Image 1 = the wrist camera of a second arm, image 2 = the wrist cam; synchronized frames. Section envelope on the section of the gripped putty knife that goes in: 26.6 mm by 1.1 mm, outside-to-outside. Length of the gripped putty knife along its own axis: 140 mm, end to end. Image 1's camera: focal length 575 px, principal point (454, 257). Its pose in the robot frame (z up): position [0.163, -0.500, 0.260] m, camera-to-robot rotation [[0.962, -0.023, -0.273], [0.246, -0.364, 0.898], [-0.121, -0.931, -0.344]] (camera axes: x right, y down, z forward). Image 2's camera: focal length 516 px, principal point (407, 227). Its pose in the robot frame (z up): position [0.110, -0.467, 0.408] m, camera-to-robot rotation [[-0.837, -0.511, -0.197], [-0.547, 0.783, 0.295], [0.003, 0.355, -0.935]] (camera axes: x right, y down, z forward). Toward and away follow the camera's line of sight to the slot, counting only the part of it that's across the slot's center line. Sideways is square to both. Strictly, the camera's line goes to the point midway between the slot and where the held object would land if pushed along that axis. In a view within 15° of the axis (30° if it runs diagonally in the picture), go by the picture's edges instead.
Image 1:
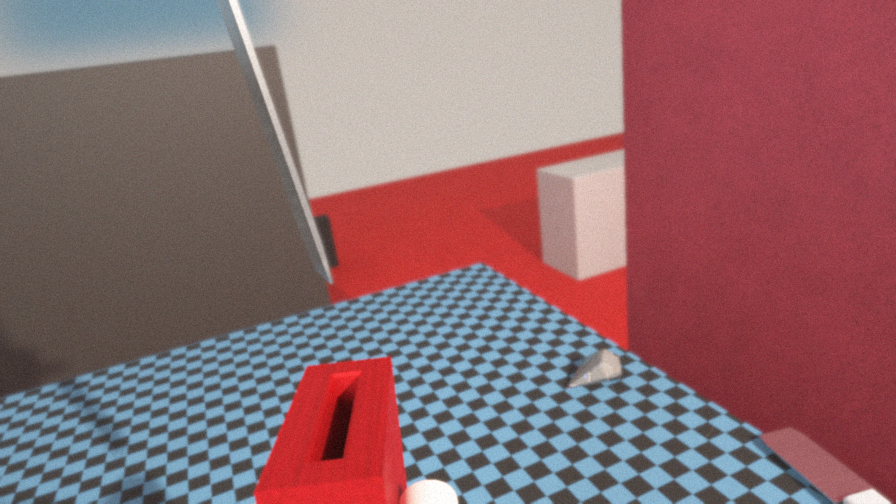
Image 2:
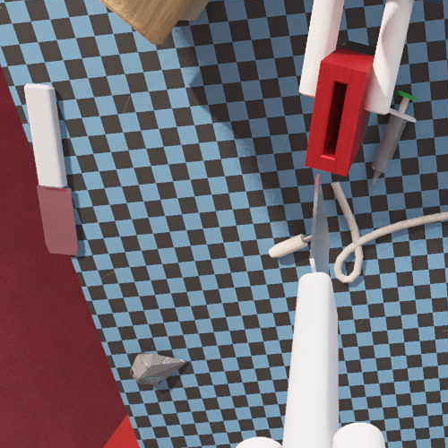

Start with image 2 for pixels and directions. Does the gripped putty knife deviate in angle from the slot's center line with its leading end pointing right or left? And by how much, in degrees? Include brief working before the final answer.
Leading end at (323, 200)
50 mm back along its center line: (319, 276)
If it were straight, that would be at (288, 267)
The difference has a component of 31.6 px right
At about 3.31 px/mm, that's 31.6 / 3.31 = 9.5 mm
Its rear end leans asin(9.5 / 50) = 11° that way, so its leading end points left
Answer: left, 11 degrees
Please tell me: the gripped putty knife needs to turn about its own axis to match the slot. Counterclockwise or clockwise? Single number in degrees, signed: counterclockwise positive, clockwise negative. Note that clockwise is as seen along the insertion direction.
-17
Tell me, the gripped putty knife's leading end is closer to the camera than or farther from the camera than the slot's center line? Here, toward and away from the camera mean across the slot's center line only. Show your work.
Image 2: leading end at (323, 200), slot at (334, 121)
Image 1: leading end at (323, 275), slot at (337, 409)
Let g be the gap along the axis, d the offset away from image 2's camera, and s the offset to the right in image 2
s ≈ 11.9 mm
In image 2 it looks 27.1 mm out along the axis: 0.33 g + 0.94 d - 0.08 s = 27.1
In image 1 it looks 27.7 mm out along the axis: 0.9 g + 0.38 d + 0.22 s = 27.7
Solving: g = 17.9 mm, d = 23.5 mm
Answer: farther
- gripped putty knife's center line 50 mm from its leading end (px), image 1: (238, 35)
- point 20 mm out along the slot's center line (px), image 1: (320, 300)
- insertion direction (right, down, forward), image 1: [0.09, 0.97, 0.23]
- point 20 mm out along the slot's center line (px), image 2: (323, 136)
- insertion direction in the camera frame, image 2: [0.07, -0.45, 0.89]
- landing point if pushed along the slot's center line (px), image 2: (332, 183)
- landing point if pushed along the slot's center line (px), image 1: (335, 354)
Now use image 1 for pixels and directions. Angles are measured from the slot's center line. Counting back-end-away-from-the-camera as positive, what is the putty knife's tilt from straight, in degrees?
3 degrees
